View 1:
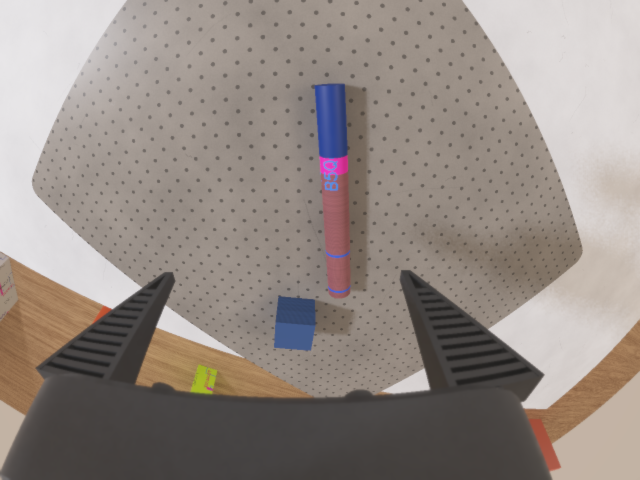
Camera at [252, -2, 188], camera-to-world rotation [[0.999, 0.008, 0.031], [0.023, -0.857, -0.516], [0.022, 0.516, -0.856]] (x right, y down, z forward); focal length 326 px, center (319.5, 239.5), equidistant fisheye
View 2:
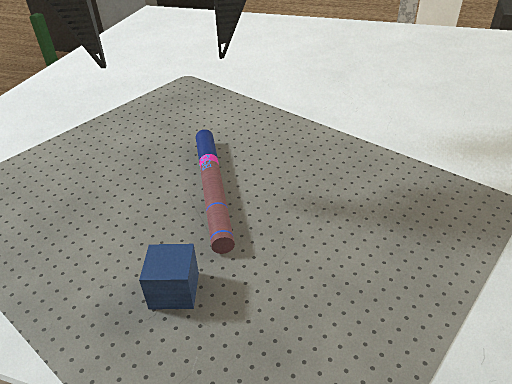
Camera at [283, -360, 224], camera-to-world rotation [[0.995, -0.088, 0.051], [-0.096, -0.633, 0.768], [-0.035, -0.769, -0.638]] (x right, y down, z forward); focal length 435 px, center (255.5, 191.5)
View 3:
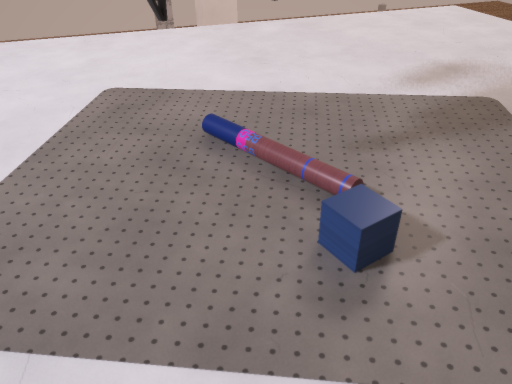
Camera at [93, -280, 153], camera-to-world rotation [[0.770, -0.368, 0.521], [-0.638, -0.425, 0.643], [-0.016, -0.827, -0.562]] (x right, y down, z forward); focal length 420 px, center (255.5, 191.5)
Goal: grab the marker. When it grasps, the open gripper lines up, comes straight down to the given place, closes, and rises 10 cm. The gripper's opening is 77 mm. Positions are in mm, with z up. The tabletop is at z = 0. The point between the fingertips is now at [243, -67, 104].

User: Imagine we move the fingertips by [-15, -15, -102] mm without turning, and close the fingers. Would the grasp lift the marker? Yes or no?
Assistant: No

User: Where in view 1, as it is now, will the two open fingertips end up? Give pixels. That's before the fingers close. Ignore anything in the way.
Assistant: [213, 197] and [334, 194]
